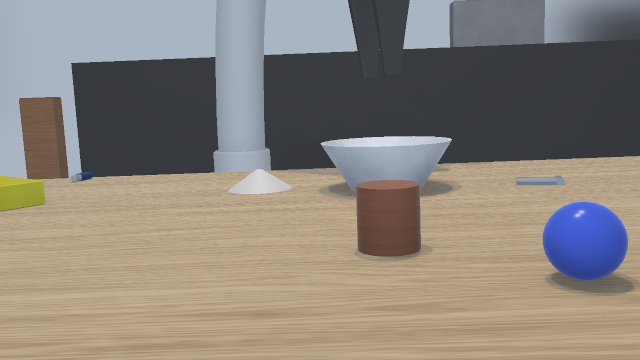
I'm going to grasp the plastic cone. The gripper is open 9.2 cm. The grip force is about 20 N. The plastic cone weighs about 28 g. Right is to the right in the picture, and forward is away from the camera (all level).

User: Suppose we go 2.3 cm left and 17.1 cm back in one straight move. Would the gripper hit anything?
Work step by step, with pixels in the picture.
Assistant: Path of the gripper's tip: (379, 77) to (373, 72)
Height above the table: 12.0 cm to 12.0 cm
Nothing is in the way.
Answer: No.
